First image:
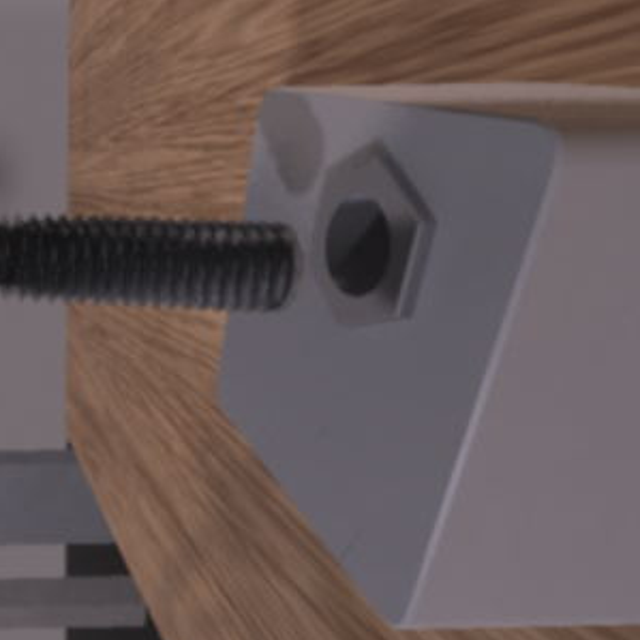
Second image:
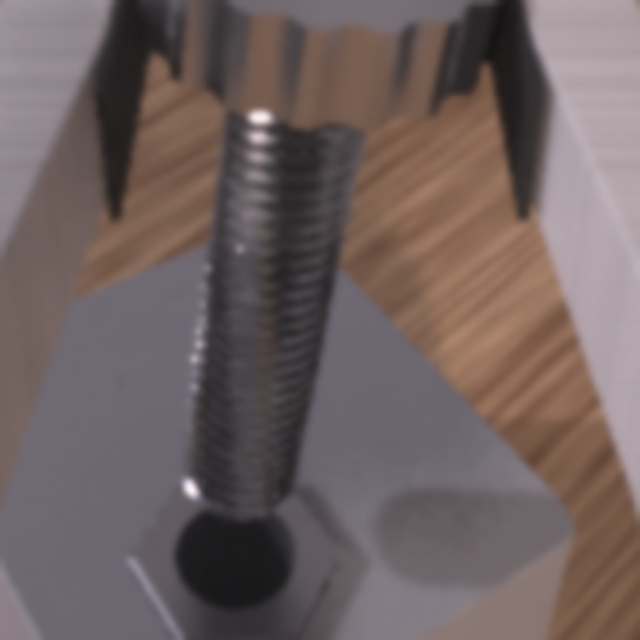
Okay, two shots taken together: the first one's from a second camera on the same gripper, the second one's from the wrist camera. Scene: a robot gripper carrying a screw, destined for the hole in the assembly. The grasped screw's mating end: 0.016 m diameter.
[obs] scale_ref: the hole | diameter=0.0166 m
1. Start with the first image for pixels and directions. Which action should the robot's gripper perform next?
Swing the screw's rear end 3 degrees down in the image and 3 degrees towards the camera, pivoting on its tip. Move the screw 3 mm up in the image and 4 mm towards the camera. Then guide it straight in.
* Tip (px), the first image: (280, 267)
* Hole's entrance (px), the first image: (355, 246)
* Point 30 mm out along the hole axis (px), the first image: (170, 250)
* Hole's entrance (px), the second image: (235, 553)
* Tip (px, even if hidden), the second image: (239, 472)
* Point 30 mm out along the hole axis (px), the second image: (241, 404)
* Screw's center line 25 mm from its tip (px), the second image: (259, 344)
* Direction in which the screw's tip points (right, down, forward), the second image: [-0.13, 0.83, 0.54]
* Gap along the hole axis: 10 mm
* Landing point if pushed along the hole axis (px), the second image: (237, 518)
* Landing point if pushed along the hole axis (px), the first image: (338, 266)
